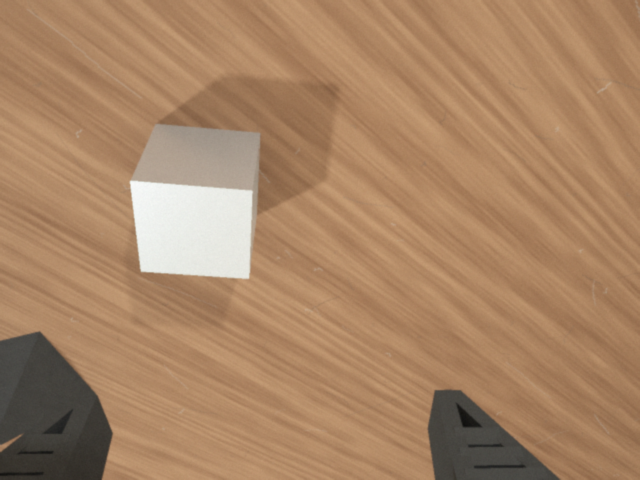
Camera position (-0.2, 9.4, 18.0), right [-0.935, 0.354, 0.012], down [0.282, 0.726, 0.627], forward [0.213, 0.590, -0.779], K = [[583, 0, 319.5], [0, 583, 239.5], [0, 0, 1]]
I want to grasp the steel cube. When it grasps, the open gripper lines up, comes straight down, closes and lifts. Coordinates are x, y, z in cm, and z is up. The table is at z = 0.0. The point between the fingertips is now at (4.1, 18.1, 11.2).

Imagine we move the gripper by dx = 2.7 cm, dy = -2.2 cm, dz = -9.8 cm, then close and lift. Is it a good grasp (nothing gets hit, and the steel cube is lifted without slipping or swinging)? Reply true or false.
false

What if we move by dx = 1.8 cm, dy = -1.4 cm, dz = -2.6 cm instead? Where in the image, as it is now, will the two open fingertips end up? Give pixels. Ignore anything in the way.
(32, 294) and (317, 290)

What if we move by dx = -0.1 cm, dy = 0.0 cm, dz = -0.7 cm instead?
(120, 383) and (431, 378)

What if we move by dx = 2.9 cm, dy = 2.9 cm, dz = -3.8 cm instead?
(113, 378) and (335, 375)

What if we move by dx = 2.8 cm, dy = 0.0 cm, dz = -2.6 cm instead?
(35, 345) and (299, 341)

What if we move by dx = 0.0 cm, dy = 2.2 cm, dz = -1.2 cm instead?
(173, 423) and (445, 419)

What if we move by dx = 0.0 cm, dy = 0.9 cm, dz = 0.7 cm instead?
(120, 472) and (448, 467)
